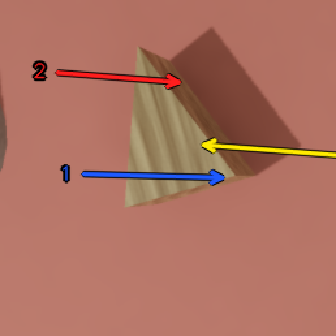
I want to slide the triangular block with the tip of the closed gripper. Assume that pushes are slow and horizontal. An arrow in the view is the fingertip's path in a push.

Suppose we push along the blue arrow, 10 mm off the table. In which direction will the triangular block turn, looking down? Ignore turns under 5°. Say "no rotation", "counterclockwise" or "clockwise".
counterclockwise
